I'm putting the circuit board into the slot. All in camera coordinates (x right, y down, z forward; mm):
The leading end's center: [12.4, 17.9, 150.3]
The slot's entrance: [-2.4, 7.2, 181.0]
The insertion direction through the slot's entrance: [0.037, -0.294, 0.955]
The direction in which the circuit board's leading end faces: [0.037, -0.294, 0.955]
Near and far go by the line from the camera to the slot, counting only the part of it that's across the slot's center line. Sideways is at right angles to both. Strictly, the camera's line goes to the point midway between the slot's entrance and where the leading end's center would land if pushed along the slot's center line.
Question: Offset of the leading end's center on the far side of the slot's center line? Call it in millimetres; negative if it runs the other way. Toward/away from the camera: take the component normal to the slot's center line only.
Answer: 1.0
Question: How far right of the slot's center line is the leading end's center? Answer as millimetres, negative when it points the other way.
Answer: 16.1
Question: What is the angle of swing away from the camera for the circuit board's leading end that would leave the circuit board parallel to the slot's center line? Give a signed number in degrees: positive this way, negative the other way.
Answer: 0.0
